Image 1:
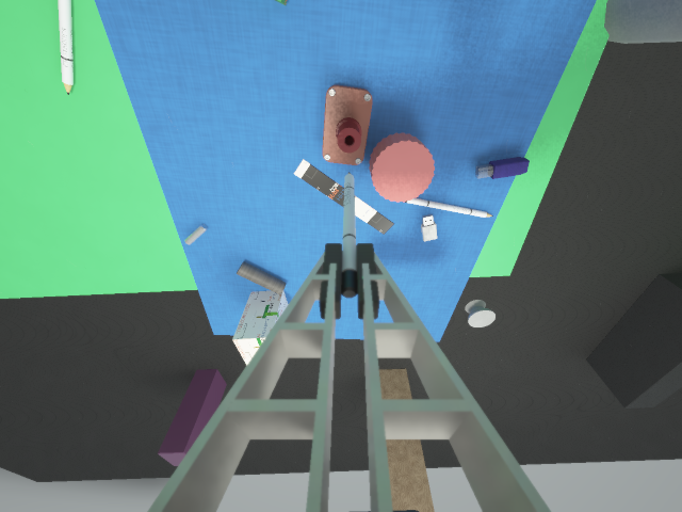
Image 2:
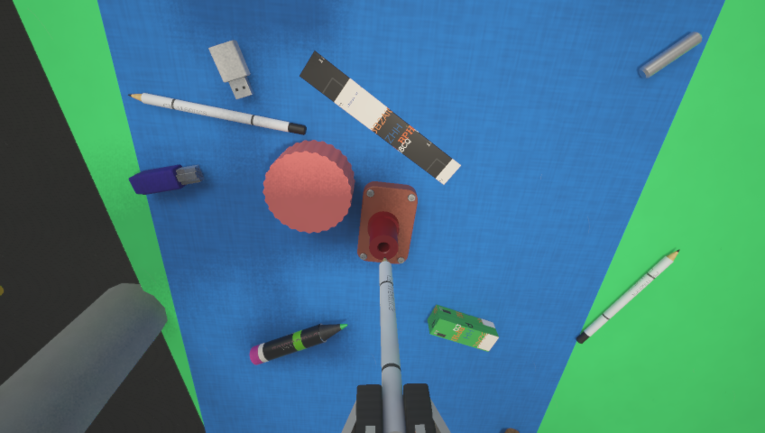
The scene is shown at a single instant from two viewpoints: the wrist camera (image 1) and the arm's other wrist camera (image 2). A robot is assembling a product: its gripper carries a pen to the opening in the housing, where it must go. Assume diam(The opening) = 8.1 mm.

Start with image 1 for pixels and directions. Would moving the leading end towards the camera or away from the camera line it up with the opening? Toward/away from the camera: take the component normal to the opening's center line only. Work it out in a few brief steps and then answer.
Image 1: leading end at (349, 172), opening at (349, 140)
Image 2: leading end at (384, 257), opening at (383, 247)
Let g be the gap along the axis, d the offset away from image 1's camera, and s the offset to the right in image 1
s ≈ -1.3 mm
In image 1 it looks 22.8 mm out along the axis: 0.24 g + 0.97 d + 0.01 s = 22.8
In image 2 it looks 5.6 mm out along the axis: 0.52 g - 0.85 d + 0.04 s = 5.6
Solving: g = 35.1 mm, d = 14.8 mm
So: towards
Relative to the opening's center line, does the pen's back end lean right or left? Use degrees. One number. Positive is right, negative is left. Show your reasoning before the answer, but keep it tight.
Leading end at (349, 172)
50 mm back along its center line: (349, 205)
If it were straight, that would be at (350, 200)
The difference has a component of 1.6 px left
At about 1.59 px/mm, that's 1.6 / 1.59 = 1.0 mm
Its back end leans asin(1.0 / 50) = 1° that way, so its leading end points right
So: -1
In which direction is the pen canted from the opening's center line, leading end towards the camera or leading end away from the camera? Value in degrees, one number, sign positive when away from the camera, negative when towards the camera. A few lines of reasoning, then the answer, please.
If it were straight, the pen would be seen about 20° from end-on
It's seen about 24° from end-on
Its back end leans 24 - 20 = 4° away from the camera, so its leading end points towards the camera
So: -4
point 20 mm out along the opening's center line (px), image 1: (349, 147)
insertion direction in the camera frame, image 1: [-0.02, -0.59, 0.81]
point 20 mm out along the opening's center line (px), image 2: (383, 263)
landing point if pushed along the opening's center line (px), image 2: (384, 229)
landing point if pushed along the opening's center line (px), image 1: (348, 158)
